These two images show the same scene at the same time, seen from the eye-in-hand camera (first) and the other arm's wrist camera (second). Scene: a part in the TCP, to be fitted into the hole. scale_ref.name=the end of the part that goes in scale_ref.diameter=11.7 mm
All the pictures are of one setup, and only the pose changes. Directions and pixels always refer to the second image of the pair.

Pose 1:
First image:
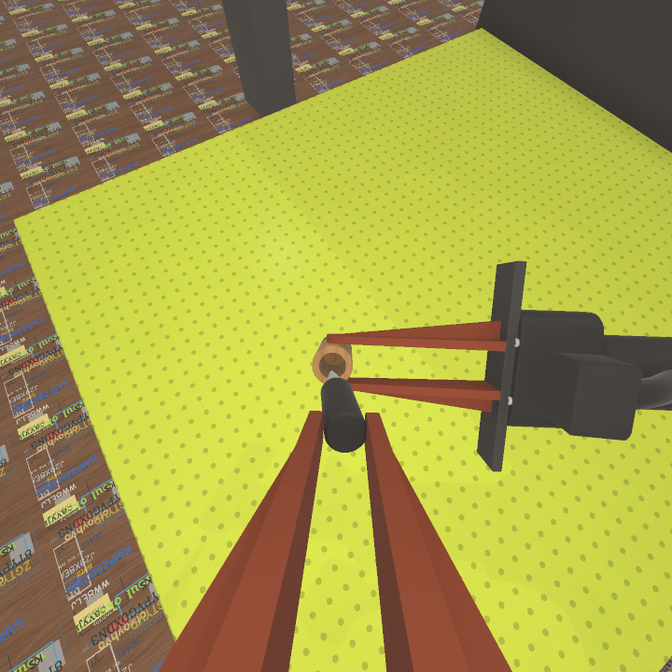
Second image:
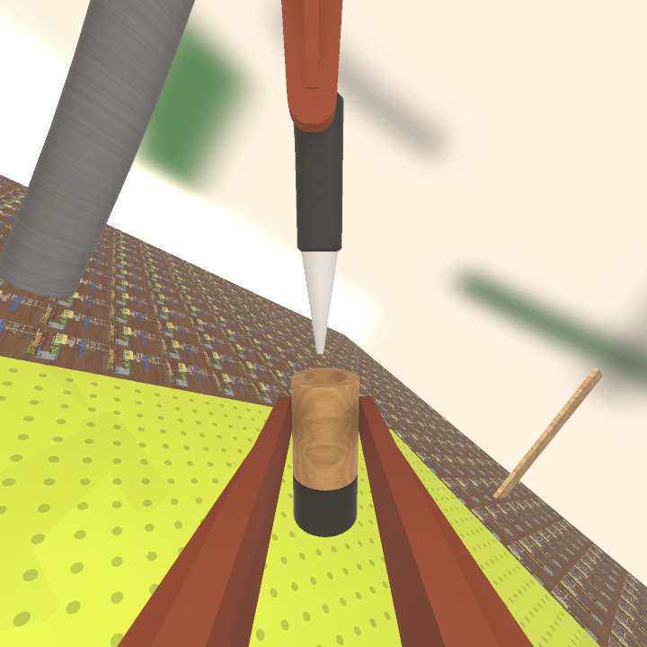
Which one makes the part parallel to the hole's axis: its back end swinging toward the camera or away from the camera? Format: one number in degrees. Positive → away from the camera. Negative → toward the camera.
6.3
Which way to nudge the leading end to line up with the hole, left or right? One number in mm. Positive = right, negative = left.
2
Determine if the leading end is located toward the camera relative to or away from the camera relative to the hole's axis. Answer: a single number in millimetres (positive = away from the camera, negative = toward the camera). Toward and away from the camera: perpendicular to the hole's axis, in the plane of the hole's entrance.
0
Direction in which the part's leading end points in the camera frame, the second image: [0.00, 0.97, 0.26]
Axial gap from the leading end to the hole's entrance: 8 mm

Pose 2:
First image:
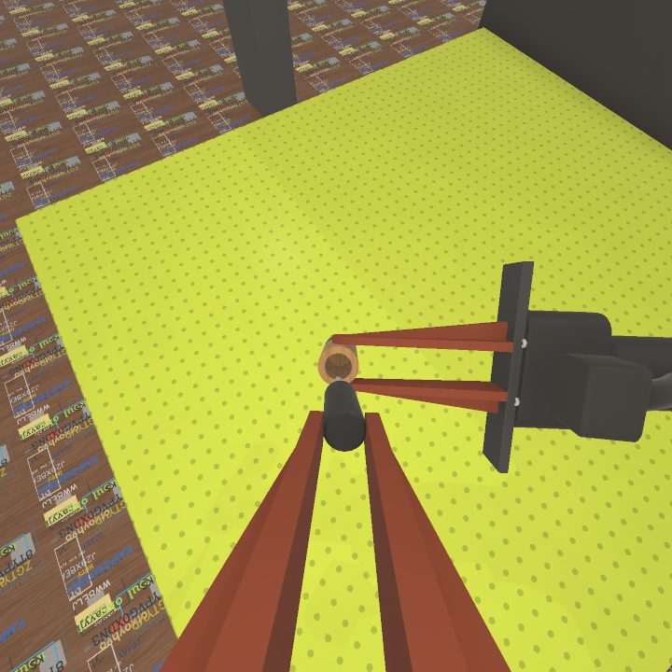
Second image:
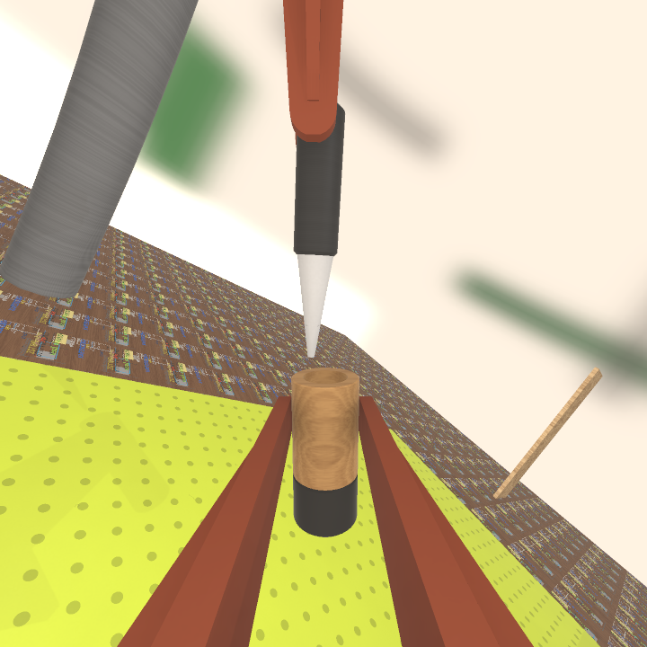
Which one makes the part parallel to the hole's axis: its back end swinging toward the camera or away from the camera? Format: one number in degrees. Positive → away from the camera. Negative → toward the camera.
3.5
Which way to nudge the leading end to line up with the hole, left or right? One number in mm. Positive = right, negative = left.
5
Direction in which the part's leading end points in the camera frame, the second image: [-0.05, 0.98, 0.21]
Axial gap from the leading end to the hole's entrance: 7 mm

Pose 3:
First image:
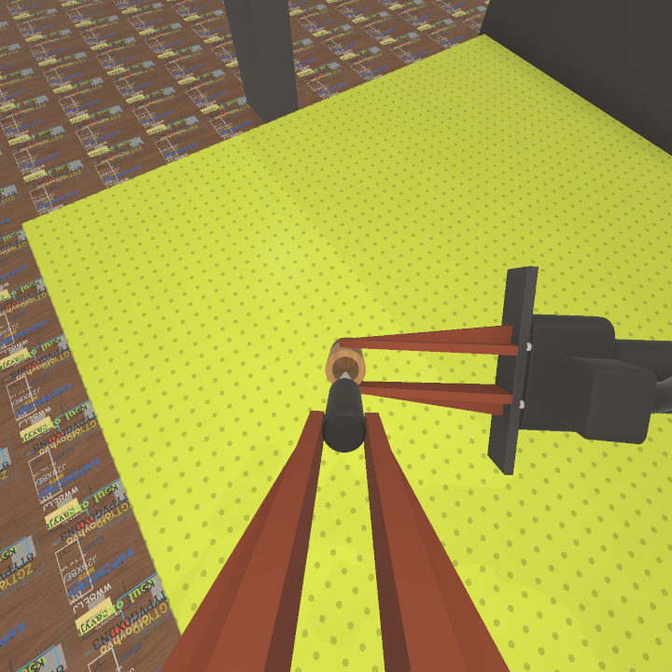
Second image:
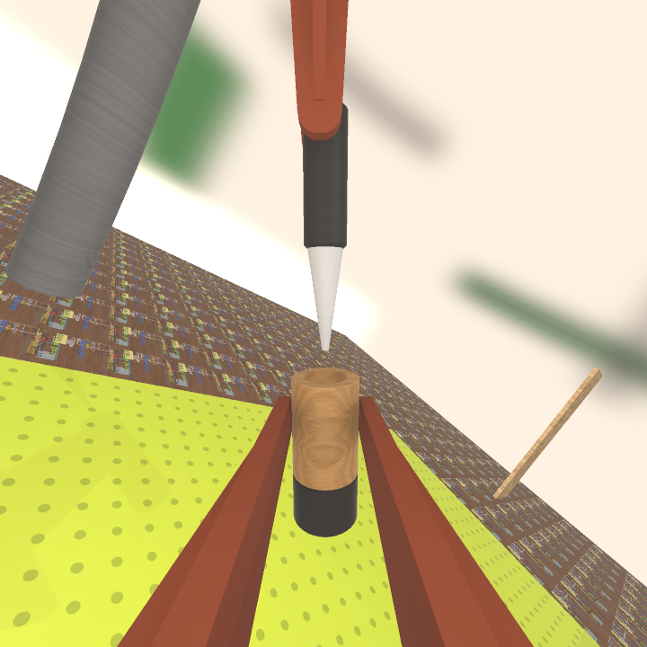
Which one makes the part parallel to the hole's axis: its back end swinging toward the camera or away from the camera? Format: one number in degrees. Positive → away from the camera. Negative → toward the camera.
0.0
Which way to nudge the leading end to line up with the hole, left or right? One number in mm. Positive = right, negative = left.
0
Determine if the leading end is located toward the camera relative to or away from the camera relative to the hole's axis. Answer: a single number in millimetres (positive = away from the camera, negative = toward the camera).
0
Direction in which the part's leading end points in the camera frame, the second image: [0.00, 0.99, 0.15]
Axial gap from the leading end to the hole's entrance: 9 mm

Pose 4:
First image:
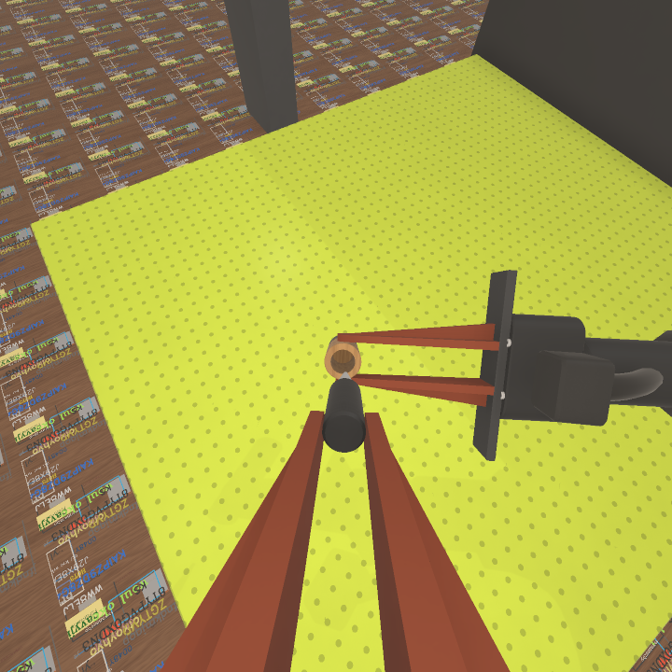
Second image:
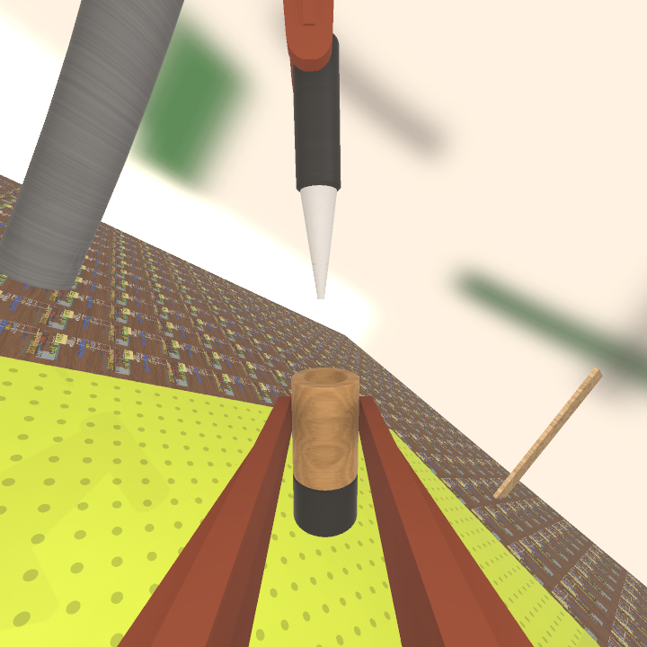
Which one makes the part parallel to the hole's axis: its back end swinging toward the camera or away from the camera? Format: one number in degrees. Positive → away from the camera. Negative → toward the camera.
-0.7
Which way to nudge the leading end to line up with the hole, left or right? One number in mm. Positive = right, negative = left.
1
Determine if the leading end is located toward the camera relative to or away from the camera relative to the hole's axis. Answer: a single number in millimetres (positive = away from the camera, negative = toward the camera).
-2
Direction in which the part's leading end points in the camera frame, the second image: [0.02, 0.99, 0.14]
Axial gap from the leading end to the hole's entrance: 27 mm

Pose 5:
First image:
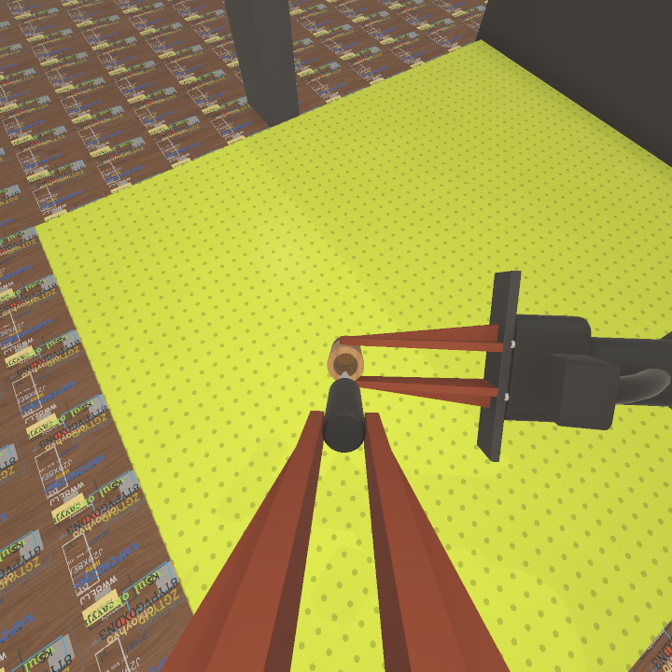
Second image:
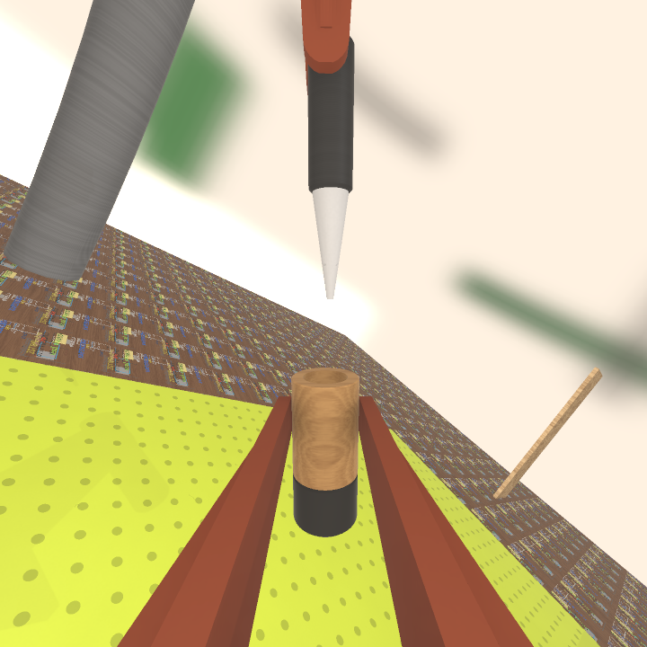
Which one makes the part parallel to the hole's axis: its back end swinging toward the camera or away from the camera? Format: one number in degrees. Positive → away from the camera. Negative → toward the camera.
0.2
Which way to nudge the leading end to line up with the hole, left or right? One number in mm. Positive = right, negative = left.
-2
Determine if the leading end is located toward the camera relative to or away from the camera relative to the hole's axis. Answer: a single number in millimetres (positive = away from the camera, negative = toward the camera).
0
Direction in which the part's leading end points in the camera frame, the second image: [0.00, 0.99, 0.15]
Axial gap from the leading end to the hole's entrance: 27 mm

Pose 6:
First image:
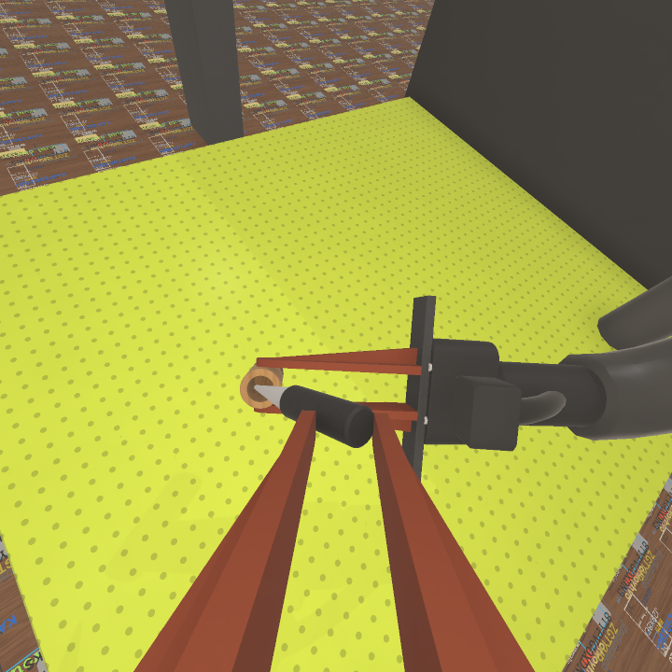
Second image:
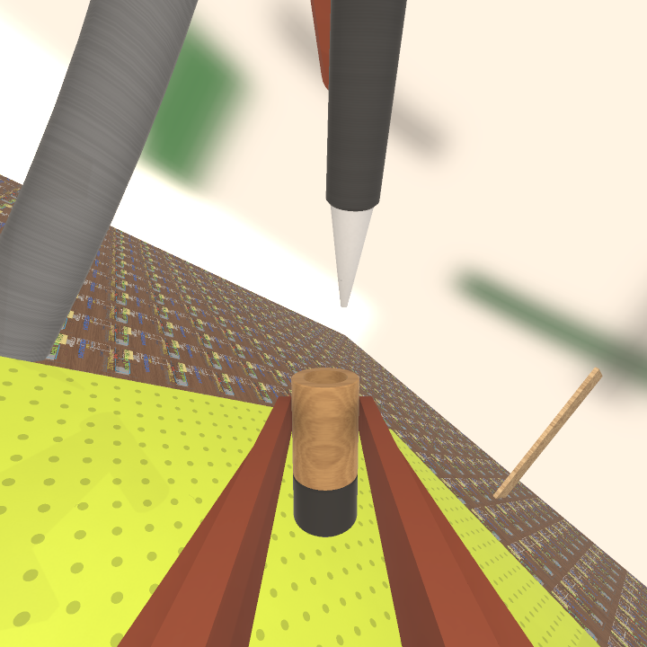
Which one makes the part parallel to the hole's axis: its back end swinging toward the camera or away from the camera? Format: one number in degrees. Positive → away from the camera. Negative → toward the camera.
32.4
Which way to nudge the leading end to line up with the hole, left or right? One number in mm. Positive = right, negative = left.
-6
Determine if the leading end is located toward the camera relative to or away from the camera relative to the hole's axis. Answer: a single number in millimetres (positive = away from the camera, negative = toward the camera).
0
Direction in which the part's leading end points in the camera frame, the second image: [-0.03, 0.75, 0.66]
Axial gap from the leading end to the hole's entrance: 25 mm
